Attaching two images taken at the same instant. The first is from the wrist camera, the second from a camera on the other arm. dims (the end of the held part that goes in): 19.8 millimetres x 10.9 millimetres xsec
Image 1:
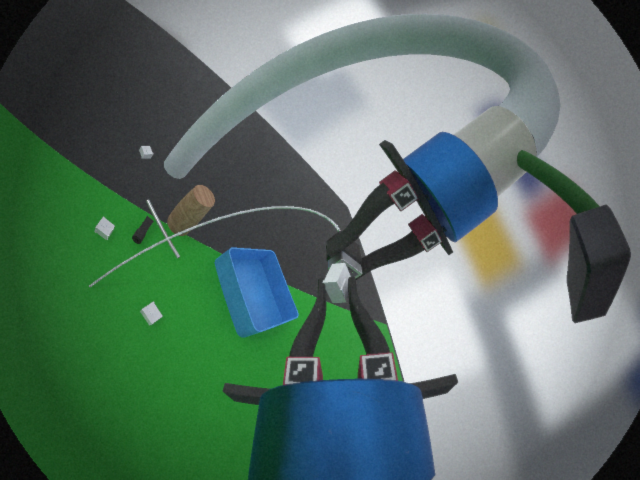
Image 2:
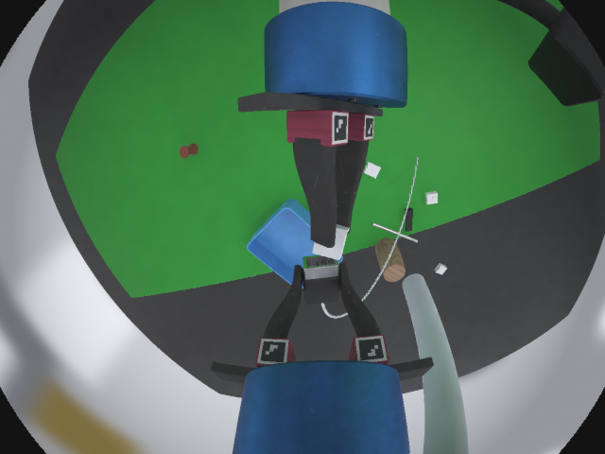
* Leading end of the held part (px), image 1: (342, 272)
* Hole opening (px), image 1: (345, 271)
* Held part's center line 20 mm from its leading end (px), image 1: (335, 291)
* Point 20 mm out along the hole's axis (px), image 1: (346, 290)
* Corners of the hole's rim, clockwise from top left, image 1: (331, 269), (342, 261), (358, 274), (348, 280)
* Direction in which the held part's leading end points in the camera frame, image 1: [0.34, -0.55, 0.76]
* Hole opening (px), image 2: (320, 260)
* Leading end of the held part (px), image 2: (327, 254)
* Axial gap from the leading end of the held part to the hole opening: 5.8 mm
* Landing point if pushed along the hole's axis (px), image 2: (327, 261)
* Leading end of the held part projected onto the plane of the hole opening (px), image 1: (342, 267)

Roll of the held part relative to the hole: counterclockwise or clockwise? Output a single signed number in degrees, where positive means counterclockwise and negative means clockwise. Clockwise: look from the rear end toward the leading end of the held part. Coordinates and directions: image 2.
-22.7

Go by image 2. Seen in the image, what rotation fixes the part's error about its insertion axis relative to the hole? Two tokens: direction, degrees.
anticlockwise 22.7

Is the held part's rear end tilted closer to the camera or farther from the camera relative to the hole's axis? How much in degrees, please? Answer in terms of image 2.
Farther, 12.7°

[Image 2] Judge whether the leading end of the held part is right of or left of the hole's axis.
Right

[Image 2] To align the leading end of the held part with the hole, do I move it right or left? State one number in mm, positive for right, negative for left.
-5.5

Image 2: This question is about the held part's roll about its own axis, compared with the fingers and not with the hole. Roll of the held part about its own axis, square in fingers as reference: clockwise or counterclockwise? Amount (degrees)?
Counterclockwise, 18.5°

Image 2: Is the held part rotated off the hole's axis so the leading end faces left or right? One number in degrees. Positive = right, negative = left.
-13.4

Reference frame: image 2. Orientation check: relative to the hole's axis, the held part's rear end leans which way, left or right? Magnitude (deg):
Right, 13.4°
